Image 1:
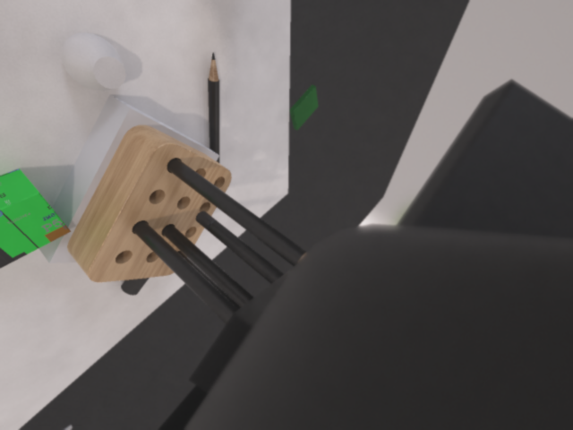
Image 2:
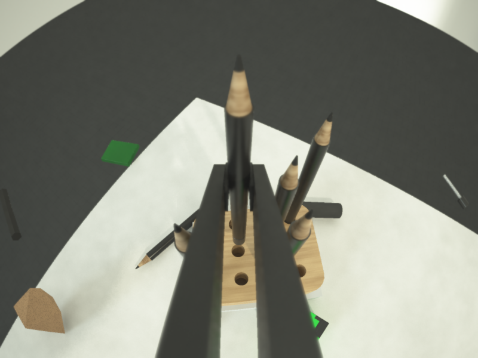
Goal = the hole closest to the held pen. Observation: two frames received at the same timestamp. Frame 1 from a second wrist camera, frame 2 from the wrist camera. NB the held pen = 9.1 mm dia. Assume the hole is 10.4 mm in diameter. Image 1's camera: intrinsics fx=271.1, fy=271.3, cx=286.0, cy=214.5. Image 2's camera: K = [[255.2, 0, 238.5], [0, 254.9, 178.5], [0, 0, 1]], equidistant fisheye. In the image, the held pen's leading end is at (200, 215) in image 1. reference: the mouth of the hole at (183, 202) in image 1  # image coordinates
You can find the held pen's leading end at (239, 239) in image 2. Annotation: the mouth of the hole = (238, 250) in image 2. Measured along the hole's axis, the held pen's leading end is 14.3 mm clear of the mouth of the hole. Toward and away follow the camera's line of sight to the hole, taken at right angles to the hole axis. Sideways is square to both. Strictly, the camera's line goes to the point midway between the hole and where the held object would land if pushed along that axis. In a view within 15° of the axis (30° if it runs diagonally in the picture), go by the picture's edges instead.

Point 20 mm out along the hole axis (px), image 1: (202, 218)
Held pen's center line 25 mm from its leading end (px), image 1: (224, 235)
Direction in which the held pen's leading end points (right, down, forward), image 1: [-0.76, -0.52, 0.39]
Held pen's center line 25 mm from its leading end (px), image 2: (239, 227)
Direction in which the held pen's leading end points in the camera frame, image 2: [0.00, 0.53, 0.85]
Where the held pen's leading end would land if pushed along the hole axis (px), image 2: (239, 245)
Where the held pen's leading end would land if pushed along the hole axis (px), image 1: (187, 205)

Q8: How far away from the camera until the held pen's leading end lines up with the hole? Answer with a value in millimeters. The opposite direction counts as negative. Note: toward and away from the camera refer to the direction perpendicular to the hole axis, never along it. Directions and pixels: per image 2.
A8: -4.3

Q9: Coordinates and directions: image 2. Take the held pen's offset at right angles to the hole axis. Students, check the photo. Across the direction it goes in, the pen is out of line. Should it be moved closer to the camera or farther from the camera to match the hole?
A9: Closer

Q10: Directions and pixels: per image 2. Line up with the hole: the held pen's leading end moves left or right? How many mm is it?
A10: Left, 0.7 mm
